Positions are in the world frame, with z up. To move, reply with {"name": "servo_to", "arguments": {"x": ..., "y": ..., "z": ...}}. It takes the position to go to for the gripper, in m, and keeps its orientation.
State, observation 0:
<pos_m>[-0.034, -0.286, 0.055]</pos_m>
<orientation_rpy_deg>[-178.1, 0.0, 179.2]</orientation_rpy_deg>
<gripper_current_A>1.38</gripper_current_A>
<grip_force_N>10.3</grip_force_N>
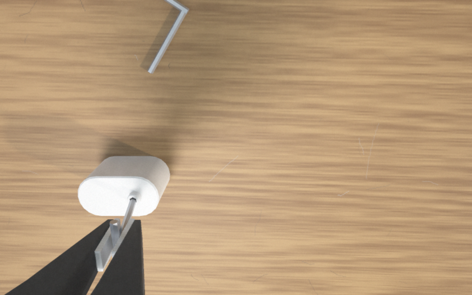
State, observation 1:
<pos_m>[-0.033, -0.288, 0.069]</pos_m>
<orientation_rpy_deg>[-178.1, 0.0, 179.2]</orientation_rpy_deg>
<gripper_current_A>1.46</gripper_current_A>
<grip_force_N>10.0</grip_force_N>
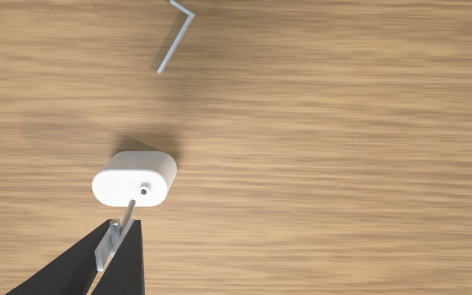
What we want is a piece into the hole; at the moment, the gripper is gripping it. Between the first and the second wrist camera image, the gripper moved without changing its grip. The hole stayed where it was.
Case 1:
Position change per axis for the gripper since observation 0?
[0.001, -0.002, 0.014]
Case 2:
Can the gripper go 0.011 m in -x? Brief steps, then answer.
Now at [-0.033, -0.288, 0.069]
Move by [-0.011, 0.000, 0.000]
x: -0.033 - 0.011 = -0.044
y: -0.288 + 0.000 = -0.288
z: 0.069 + 0.000 = 0.069
Answer: {"name": "servo_to", "arguments": {"x": -0.044, "y": -0.288, "z": 0.069}}
